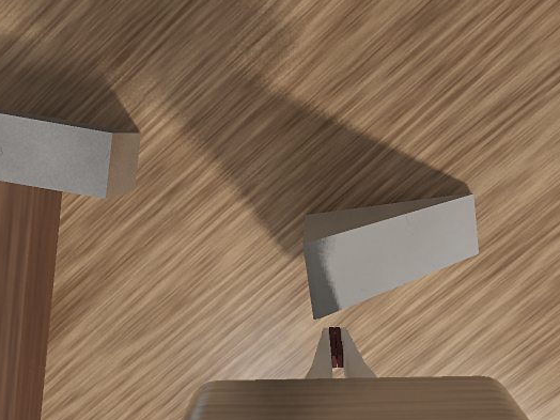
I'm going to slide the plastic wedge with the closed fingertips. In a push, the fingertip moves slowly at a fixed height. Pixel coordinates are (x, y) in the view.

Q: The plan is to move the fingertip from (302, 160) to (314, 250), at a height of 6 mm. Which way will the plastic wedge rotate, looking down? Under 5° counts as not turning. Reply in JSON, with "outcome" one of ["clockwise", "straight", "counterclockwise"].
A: {"outcome": "counterclockwise"}
